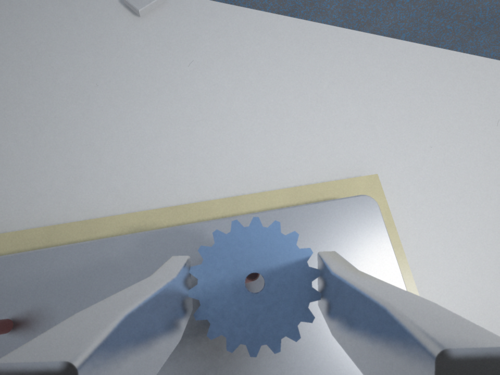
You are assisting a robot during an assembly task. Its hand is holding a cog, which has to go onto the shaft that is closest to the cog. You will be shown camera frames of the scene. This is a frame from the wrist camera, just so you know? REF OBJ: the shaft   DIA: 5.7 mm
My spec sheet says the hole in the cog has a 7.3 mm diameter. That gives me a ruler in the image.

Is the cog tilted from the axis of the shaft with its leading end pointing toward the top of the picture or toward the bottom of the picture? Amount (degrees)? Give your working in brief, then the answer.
Leading end at (254, 282)
10 mm back along its center line: (254, 283)
If it were straight, that would be at (258, 281)
The difference has a component of 1.9 px toward the bottom of the picture
At about 3.03 px/mm, that's 1.9 / 3.03 = 0.6 mm
Its back end leans asin(0.6 / 10) = 3° that way, so its leading end points toward the top of the picture
Answer: 3 deg up
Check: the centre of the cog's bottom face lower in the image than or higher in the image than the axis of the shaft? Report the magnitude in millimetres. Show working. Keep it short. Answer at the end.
Leading end at (254, 282), shaft at (252, 273)
Gap along the axis ≈ 4.7 mm
Pushed straight on, it lands at (253, 283)
Its miss has a component of 9.7 px toward the bottom of the picture
Scale that way ≈ 2.66 px/mm
Offset = 9.7 / 2.66 = 3.6 mm
Answer: 3.6 mm lower
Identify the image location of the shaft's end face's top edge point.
(252, 267)
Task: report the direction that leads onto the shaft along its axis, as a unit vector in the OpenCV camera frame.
[-0.12, 0.32, 0.94]
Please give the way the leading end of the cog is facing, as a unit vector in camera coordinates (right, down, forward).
[0.00, 0.27, 0.96]
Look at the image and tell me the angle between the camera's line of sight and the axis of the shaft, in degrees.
8
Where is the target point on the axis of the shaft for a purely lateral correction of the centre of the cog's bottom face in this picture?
(254, 272)
